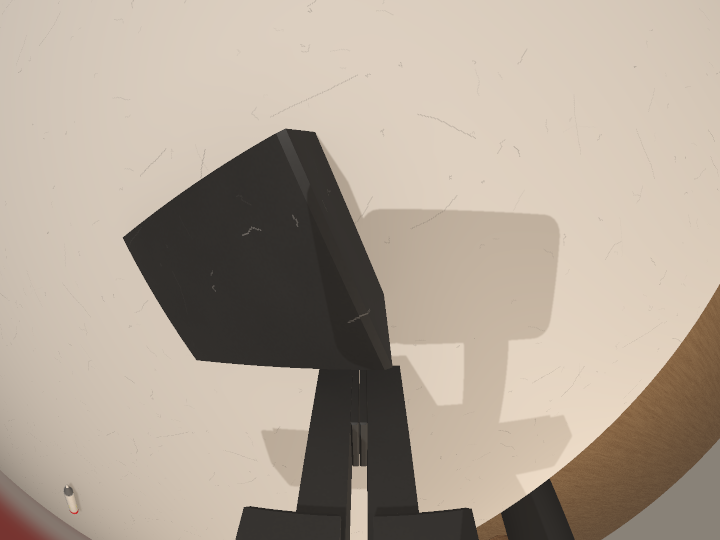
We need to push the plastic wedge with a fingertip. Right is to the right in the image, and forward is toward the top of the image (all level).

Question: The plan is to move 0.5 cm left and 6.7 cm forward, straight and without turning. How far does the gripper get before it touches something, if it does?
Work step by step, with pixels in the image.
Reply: Path of the gripper's tip: (360, 386) to (340, 187)
Height above the table: 1.4 cm to 1.4 cm
After 1.0 cm, a finger hits the plastic wedge at (309, 368).
Answer: About 1.0 cm
